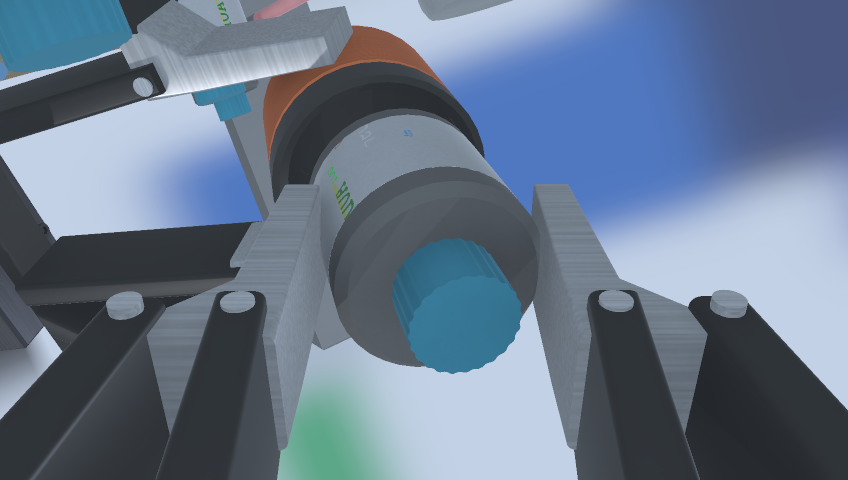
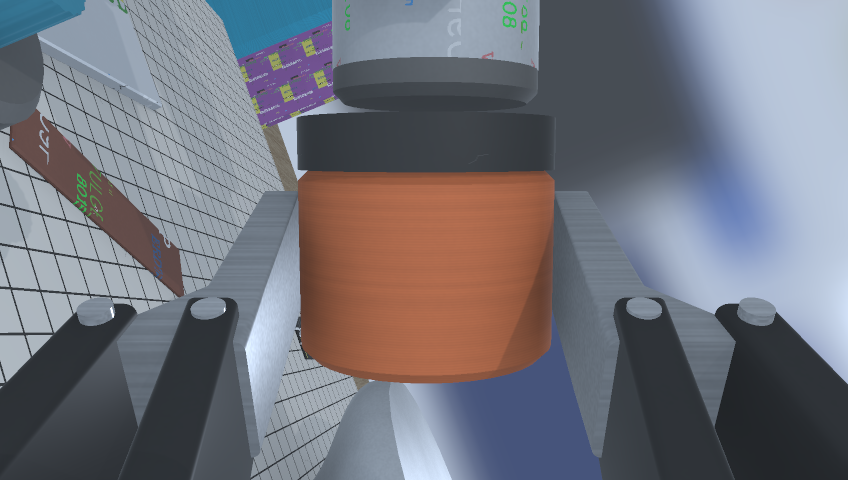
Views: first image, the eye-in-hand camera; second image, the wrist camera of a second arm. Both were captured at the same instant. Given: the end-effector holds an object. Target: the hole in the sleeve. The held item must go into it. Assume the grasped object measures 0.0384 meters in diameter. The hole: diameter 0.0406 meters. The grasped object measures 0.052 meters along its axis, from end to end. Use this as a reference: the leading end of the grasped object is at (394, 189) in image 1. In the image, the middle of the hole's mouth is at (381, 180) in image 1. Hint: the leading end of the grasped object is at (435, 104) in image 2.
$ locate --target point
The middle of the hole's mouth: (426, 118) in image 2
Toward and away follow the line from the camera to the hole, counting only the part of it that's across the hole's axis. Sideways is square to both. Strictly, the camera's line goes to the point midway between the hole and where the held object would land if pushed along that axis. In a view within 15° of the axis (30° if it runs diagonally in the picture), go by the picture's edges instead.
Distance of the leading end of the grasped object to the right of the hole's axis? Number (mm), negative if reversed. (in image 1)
1.8
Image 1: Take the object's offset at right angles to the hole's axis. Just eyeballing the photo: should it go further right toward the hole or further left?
It should go further left.
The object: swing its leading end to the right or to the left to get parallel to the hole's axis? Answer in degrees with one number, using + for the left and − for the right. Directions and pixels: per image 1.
-1
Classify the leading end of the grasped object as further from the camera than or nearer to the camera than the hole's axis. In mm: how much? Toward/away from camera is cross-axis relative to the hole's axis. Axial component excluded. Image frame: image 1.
Further, 1.9 mm
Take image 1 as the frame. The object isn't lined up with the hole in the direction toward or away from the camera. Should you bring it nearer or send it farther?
Nearer
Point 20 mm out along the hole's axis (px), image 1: (400, 222)
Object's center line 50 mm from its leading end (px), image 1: (462, 319)
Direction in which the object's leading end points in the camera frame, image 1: [-0.26, -0.49, 0.84]
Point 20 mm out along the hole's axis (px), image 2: (426, 8)
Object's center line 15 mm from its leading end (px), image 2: (435, 23)
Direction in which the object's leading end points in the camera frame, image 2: [0.00, 1.00, 0.10]
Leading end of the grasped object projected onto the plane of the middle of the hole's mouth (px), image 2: (435, 119)
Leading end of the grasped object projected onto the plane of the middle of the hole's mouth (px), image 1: (392, 184)
